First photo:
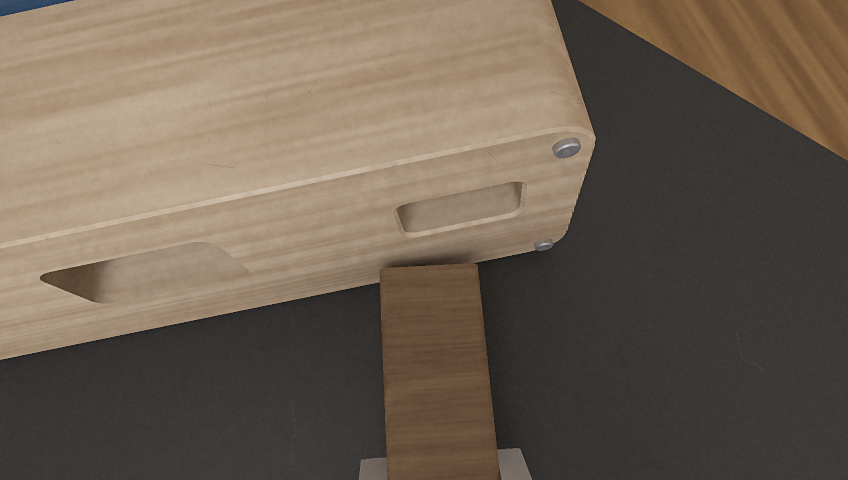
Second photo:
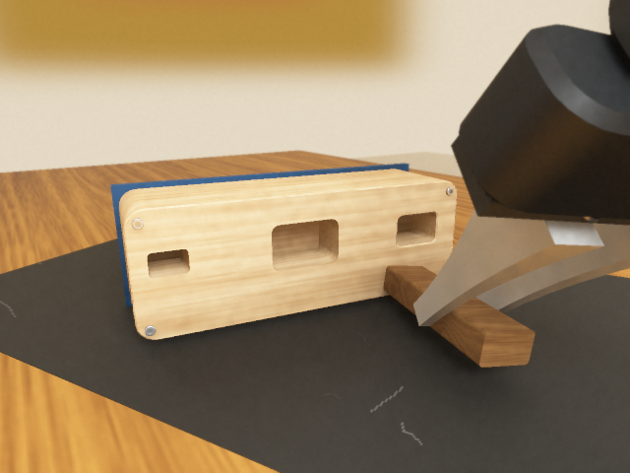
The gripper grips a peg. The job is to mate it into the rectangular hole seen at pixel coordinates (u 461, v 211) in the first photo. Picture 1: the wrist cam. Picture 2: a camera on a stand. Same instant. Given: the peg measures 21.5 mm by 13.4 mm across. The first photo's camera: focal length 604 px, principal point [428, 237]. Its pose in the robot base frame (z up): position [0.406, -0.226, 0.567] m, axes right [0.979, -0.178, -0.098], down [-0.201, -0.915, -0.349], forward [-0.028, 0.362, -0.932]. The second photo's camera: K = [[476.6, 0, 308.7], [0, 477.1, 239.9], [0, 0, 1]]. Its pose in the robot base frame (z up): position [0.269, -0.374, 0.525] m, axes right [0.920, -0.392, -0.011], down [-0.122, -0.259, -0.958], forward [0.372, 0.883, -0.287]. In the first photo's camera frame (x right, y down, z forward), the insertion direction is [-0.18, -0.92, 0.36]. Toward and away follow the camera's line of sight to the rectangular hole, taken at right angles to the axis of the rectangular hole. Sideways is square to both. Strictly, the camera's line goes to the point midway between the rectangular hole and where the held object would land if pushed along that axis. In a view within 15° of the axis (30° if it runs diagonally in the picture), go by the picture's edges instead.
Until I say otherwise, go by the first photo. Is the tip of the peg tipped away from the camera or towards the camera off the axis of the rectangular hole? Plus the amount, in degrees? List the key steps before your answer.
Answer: If it were straight, the peg would be seen about 72° from end-on
It's seen about 71° from end-on
Its back end leans 72 - 71 = 1° towards the camera, so its tip points away from the camera
Final answer: 1 degree away
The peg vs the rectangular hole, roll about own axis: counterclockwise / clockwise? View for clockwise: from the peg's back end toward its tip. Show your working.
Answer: Across its tip, its midline runs from [380, 278] to [475, 273]
Matched to the rectangular hole, that would run from [380, 280] to [475, 271]
So it's rolled about 8° clockwise
Final answer: clockwise
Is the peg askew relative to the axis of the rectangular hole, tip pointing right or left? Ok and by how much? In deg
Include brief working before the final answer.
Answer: Tip at [428, 275]
30 mm back along its center line: [437, 413]
If it were straight, that would be at [453, 411]
The difference has a component of 15.8 px left
At about 4.83 px/mm, that's 15.8 / 4.83 = 3.3 mm
Its back end leans asin(3.3 / 30) = 6° that way, so its tip points right
Final answer: 6 degrees right
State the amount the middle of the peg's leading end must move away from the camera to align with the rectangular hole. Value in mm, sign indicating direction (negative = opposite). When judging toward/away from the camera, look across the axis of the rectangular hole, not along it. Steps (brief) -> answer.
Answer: The first photo: tip at [428, 275], rectangular hole at [461, 211]
The second photo: tip at [403, 278], rectangular hole at [417, 229]
Let g be the gap along the axis, d the offset away from the first photo's camera, and s the offset to the right in the first photo
s ≈ -9.4 mm
In the first photo it looks 12.5 mm out along the axis: 0.92 g + 0.39 d + 0.02 s = 12.5
In the second photo it looks 25.3 mm across the axis (down is positive): 0.91 d - 0.41 s = 25.3
Solving: g = 3.8 mm, d = 23.6 mm
Final answer: -23.6
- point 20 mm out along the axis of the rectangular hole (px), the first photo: [483, 312]
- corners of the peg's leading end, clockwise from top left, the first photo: [378, 268], [478, 262], [472, 282], [381, 287]
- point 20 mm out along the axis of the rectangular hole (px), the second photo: [442, 239]
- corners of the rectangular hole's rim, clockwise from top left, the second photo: [398, 217], [437, 212], [435, 241], [397, 247]
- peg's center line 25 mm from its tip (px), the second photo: [429, 295]
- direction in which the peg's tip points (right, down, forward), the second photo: [-0.29, -0.25, 0.93]
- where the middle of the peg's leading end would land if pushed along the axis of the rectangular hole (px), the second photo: [399, 276]
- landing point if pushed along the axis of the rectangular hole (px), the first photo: [425, 260]
